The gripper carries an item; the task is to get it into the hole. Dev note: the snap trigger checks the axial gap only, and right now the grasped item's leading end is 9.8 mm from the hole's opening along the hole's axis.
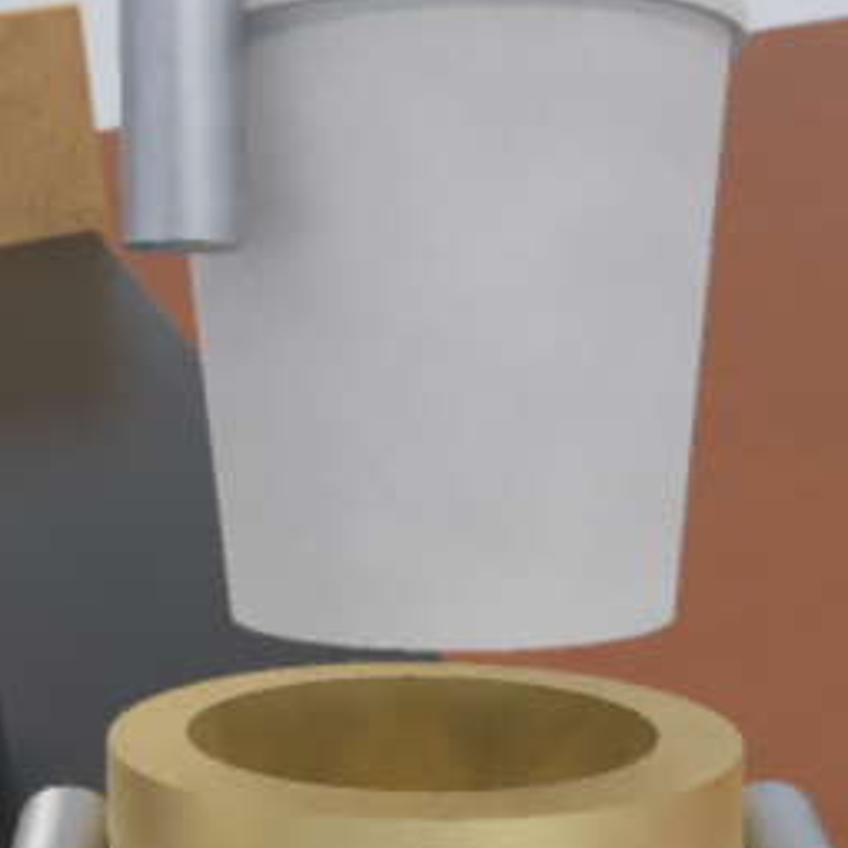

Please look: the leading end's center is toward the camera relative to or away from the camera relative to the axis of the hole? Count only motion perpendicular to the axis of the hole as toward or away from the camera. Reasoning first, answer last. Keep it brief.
Leading end at (448, 609), hole at (419, 724)
Gap along the axis ≈ 9.8 mm
Pushed straight in, it lands at (449, 716)
Its miss has a component of 8.8 px away from the camera
Scale that way ≈ 2.66 px/mm
Offset = 8.8 / 2.66 = 3.3 mm
Answer: Away
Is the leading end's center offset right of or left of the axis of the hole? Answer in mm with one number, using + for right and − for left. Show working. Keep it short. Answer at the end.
Leading end at (448, 609), hole at (419, 724)
Gap along the axis ≈ 9.8 mm
Pushed straight in, it lands at (449, 716)
Its miss has a component of 30.7 px right
Scale that way ≈ 11.13 px/mm
Offset = 30.7 / 11.13 = 2.8 mm
Answer: 2.8
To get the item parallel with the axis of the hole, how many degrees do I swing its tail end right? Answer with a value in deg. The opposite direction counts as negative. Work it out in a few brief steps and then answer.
Leading end at (448, 609)
50 mm back along its center line: (442, 58)
If it were straight, that would be at (444, 57)
The difference has a component of 2.5 px left
At about 11.15 px/mm, that's 2.5 / 11.15 = 0.2 mm
Its tail end leans asin(0.2 / 50) = 0° that way
Answer: 0
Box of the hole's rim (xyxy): [186, 676, 657, 791]
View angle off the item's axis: 81°
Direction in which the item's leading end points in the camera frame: [0.01, 1.00, 0.02]
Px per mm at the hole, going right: 11.3
